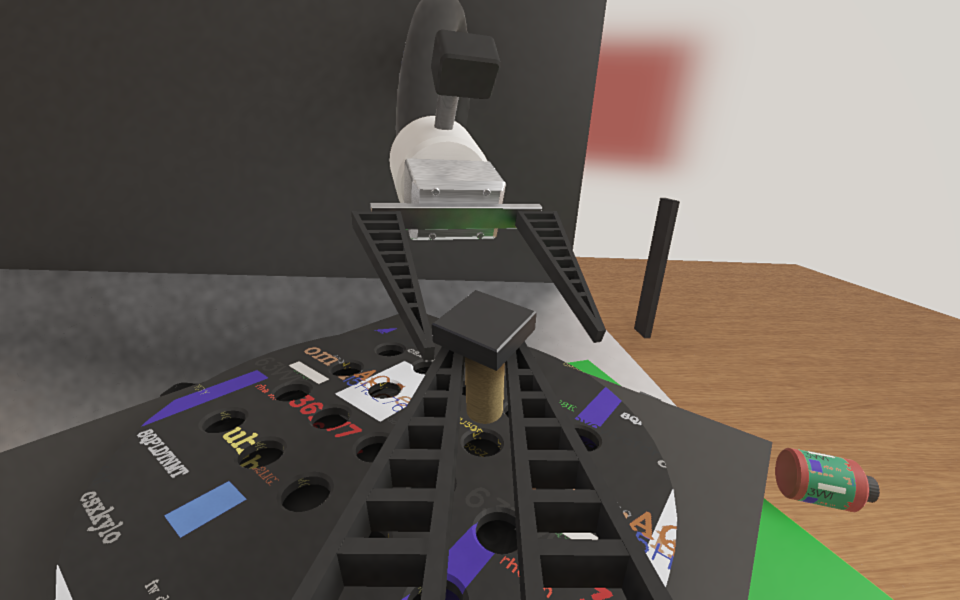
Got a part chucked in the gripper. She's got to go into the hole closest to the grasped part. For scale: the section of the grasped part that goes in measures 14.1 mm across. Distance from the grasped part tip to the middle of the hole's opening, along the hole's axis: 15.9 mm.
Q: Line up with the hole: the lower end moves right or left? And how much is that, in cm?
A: 0.0 cm
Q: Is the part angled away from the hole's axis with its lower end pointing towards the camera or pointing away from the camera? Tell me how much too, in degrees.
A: away, 14 degrees
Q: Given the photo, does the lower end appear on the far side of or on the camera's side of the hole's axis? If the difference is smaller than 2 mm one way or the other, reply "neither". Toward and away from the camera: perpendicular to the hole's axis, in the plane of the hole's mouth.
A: neither
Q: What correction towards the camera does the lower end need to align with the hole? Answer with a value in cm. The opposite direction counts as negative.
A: -0.1
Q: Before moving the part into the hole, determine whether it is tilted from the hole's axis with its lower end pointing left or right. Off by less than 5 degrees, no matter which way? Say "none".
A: none
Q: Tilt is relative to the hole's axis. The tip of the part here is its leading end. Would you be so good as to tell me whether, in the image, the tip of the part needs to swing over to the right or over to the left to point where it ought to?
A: It needs to swing 3° over to the left.
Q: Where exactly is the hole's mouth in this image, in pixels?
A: (482, 441)
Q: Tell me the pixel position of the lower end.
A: (484, 409)
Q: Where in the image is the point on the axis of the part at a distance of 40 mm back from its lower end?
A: (485, 326)
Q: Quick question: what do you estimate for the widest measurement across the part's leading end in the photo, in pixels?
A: 36 px
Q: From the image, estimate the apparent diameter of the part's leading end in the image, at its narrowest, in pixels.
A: 28 px
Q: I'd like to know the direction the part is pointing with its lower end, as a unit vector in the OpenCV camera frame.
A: [-0.01, 0.83, 0.55]
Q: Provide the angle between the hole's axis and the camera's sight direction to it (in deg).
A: 52 degrees
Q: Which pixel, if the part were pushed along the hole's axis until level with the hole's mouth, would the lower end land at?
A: (482, 443)
